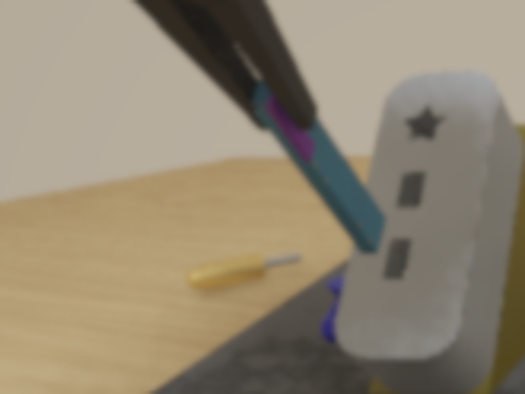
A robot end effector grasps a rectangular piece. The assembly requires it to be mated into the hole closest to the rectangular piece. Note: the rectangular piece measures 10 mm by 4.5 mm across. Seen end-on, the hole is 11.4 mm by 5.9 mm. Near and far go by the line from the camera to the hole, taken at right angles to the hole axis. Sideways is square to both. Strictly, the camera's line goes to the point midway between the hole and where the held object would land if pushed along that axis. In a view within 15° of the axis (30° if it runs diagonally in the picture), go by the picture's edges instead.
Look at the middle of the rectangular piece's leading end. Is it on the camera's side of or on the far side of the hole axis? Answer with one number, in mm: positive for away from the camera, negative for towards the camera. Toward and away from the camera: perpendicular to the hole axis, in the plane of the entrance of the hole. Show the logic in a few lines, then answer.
Tip at (374, 236), hole at (397, 258)
Gap along the axis ≈ 12.7 mm
Pushed straight in, it lands at (394, 261)
Its miss has a component of 0.2 px towards the camera
Scale that way ≈ 3.34 px/mm
Offset = 0.2 / 3.34 = 0.1 mm
So: -0.1
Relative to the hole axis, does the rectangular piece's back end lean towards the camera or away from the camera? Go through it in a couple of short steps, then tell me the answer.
If it were straight, the rectangular piece would be seen about 37° from end-on
It's seen about 41° from end-on
Its back end leans 41 - 37 = 4° away from the camera, so its tip points towards the camera
So: Away
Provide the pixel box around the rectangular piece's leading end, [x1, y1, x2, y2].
[363, 220, 385, 253]
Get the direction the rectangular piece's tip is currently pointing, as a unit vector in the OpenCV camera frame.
[0.29, 0.48, 0.83]
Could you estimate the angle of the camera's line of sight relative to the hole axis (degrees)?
36°
